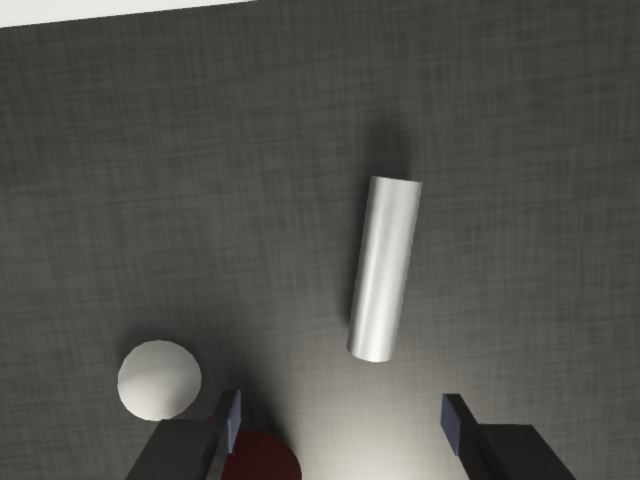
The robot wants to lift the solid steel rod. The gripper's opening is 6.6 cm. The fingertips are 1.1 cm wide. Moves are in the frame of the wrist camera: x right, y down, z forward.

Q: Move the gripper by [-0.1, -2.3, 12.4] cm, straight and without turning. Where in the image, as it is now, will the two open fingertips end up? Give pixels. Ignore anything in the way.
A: [277, 289] and [382, 291]

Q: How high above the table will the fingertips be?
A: 1.4 cm

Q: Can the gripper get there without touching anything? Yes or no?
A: No

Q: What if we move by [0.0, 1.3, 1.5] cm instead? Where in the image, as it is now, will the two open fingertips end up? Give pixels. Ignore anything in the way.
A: [248, 424] and [429, 427]

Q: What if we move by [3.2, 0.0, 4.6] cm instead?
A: [334, 363] and [484, 366]

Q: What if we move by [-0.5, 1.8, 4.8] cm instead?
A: [250, 402] and [399, 404]

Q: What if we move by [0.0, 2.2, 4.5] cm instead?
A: [260, 414] and [411, 416]

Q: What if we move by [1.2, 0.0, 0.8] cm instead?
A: [278, 396] and [467, 399]

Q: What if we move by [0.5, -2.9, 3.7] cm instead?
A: [269, 299] and [427, 302]

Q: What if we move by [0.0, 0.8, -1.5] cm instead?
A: [230, 455] and [456, 458]
